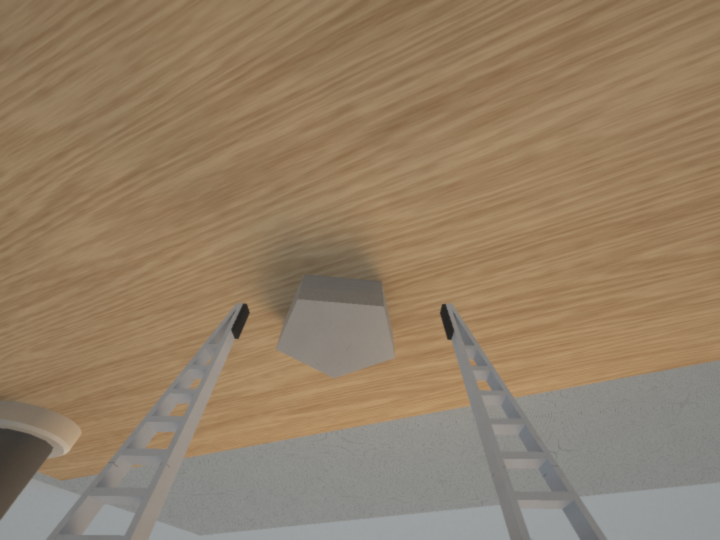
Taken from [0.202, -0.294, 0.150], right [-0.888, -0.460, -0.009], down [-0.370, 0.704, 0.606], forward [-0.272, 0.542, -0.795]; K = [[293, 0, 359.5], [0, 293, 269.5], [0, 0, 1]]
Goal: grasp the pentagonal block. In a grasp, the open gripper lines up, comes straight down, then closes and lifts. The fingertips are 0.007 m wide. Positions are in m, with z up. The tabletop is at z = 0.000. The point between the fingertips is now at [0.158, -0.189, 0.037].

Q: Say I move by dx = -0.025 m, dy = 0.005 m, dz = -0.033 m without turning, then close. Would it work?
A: No

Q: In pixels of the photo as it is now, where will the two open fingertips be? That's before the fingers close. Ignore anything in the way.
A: [299, 289] and [456, 289]
